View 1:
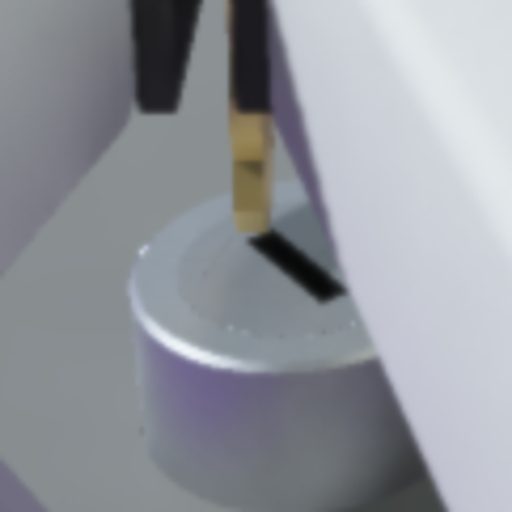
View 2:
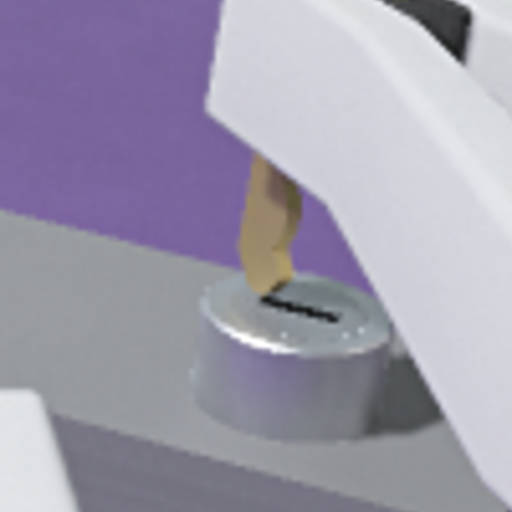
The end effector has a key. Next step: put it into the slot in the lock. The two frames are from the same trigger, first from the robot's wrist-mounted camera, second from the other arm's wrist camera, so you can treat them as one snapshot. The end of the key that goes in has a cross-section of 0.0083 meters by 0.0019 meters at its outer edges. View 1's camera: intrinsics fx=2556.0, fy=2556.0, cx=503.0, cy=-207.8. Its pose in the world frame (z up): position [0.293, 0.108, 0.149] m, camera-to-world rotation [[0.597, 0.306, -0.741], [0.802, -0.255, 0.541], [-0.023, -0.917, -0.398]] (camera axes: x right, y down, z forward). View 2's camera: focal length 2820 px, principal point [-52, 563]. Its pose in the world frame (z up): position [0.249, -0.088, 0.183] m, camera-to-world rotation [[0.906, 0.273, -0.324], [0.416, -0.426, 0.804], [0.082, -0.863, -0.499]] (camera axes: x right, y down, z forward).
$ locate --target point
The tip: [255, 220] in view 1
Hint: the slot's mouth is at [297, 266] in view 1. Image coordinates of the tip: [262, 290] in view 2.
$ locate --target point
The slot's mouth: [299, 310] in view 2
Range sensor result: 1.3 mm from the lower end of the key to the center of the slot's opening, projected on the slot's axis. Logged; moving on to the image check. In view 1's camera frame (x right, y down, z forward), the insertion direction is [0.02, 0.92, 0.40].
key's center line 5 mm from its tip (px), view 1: [251, 149]
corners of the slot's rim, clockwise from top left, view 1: [244, 241], [274, 228], [351, 292], [321, 305]
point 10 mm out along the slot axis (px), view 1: [287, 121]
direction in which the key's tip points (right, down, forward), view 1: [0.00, 0.91, 0.41]
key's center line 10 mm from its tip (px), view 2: [278, 201]
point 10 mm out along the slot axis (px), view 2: [313, 221]
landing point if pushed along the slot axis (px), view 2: [260, 301]
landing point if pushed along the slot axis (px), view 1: [256, 238]
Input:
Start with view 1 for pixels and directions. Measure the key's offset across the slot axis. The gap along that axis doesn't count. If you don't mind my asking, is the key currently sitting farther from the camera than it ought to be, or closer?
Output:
farther
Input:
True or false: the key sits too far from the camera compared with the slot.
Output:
True
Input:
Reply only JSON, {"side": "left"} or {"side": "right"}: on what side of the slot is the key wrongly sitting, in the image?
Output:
{"side": "left"}
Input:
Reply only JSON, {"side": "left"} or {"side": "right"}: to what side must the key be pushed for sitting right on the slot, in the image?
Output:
{"side": "right"}
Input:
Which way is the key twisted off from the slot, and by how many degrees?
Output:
Clockwise, 37°
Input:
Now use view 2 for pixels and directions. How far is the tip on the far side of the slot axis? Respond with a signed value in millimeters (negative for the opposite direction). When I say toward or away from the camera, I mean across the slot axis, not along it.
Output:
0.8
